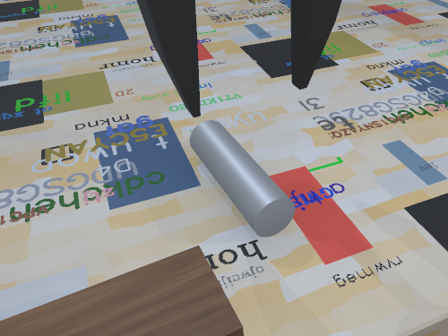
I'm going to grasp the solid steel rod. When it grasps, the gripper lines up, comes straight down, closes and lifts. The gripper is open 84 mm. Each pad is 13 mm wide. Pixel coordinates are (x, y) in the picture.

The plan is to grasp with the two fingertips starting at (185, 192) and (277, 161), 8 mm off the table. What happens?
It's held firmly, and lifts cleanly.
